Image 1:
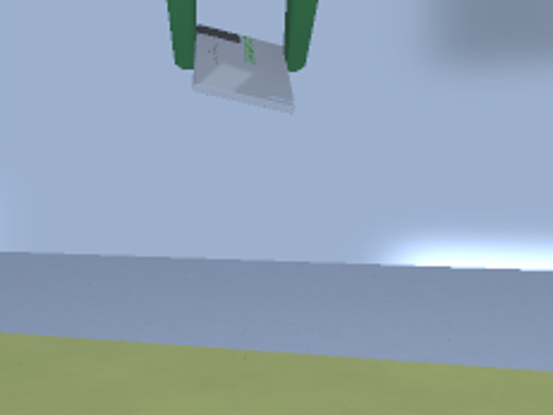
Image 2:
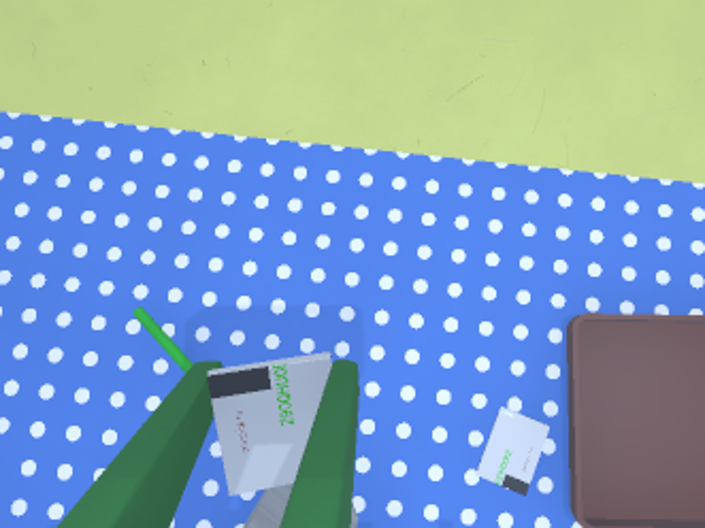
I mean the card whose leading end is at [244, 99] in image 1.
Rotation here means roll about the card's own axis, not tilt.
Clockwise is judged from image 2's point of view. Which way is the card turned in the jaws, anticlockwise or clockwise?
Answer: Anticlockwise
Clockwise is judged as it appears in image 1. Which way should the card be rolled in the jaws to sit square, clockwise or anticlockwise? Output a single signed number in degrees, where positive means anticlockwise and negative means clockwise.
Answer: 14
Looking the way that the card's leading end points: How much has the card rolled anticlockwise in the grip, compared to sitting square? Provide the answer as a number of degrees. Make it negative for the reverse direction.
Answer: 14
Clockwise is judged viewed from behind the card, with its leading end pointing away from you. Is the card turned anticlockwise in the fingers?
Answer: Yes
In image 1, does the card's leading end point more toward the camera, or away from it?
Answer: Toward
